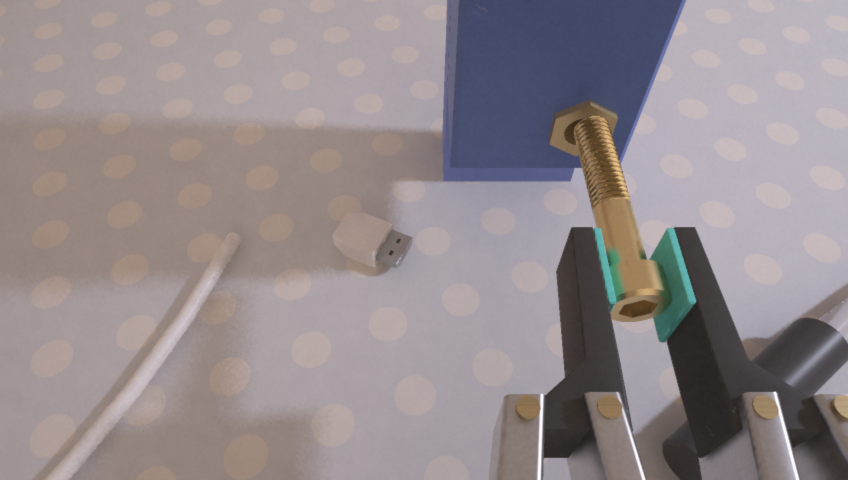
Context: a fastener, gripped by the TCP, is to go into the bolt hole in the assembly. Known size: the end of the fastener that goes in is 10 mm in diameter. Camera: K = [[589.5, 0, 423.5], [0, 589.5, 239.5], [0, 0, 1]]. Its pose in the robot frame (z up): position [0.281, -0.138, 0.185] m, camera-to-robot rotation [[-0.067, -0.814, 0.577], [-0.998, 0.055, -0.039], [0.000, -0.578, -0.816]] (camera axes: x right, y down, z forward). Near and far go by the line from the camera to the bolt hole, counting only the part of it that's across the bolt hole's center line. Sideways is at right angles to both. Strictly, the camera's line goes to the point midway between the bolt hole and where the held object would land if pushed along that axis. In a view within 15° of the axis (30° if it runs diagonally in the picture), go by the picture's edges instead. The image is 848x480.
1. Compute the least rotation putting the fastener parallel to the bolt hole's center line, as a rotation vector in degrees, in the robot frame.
[0, 1, -2]

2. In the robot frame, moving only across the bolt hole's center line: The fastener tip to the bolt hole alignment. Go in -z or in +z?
-z

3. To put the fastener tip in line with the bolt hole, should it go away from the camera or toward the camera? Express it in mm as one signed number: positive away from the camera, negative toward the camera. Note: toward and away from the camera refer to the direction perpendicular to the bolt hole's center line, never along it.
5

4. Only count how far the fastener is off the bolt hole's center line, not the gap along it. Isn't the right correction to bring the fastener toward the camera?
No

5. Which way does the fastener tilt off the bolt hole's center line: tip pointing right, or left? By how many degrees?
left, 1.0°

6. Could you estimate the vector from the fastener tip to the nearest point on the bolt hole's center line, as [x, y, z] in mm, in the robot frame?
[0.0, 0.6, -5.4]

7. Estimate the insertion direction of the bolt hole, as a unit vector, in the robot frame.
[1.00, -0.07, 0.00]

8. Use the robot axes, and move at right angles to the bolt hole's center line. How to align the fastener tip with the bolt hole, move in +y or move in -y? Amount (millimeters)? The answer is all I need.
+y, 1 mm

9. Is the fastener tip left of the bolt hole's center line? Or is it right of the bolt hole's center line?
right

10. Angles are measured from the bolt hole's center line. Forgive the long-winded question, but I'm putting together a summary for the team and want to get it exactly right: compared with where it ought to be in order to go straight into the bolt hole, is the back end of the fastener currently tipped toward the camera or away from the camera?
Away

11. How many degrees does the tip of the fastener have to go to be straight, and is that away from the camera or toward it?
1.8°, away from the camera

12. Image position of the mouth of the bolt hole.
[582, 132]

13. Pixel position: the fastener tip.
[591, 127]

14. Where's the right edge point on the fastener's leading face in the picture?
[608, 122]

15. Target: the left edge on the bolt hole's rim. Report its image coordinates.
[564, 137]

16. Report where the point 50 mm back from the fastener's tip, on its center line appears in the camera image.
[630, 281]

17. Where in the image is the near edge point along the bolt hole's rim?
[579, 119]

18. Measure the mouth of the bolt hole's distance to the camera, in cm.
18.2 cm

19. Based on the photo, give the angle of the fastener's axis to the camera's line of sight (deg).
47.9°

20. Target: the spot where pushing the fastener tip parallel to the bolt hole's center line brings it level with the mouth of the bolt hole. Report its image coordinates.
[589, 118]
